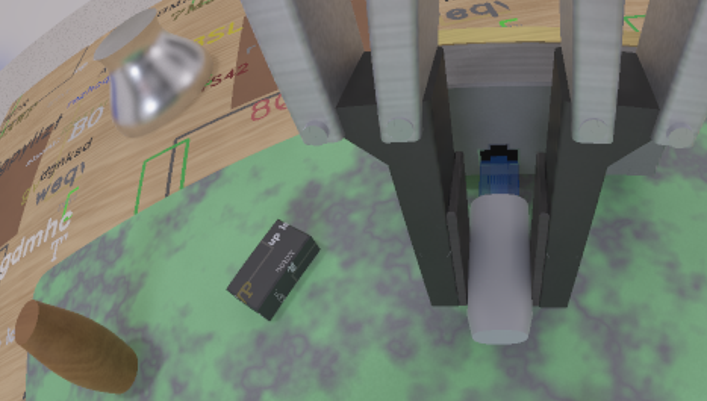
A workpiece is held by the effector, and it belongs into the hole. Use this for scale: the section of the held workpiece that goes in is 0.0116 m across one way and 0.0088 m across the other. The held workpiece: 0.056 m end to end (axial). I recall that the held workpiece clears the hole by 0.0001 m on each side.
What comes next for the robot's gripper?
It's lined up and straight, so guide it straight in.
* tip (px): (499, 167)
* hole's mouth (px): (499, 156)
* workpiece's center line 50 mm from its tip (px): (499, 316)
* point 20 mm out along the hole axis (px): (499, 207)
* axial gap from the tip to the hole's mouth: 4.4 mm
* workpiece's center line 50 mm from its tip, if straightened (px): (499, 316)
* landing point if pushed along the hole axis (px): (499, 156)
